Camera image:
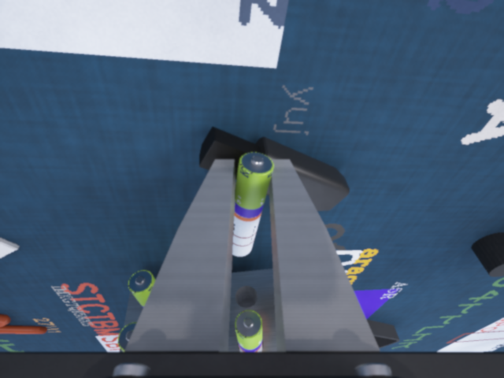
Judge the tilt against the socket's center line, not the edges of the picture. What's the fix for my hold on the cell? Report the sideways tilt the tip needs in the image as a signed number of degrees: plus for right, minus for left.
10°

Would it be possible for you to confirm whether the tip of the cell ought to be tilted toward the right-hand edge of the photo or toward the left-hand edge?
It ought to be tilted toward the right-hand edge.

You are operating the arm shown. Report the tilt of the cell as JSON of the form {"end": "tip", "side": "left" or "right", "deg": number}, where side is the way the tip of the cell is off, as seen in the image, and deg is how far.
{"end": "tip", "side": "left", "deg": 10}

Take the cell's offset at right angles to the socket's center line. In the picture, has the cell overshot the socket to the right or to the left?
It has overshot to the left.

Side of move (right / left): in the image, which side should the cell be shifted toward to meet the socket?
Right

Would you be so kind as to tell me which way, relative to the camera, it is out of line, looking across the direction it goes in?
Away from the camera

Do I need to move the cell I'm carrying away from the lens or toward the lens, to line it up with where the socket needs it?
I need to move it toward the lens.

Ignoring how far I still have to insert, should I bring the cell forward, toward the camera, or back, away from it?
I should bring it forward.

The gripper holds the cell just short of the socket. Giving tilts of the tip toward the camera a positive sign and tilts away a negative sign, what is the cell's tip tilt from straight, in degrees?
+2°

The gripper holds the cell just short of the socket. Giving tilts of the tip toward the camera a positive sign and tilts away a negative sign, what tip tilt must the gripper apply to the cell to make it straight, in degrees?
-2°

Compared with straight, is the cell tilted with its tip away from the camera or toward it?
It's tilted with its tip toward the camera.
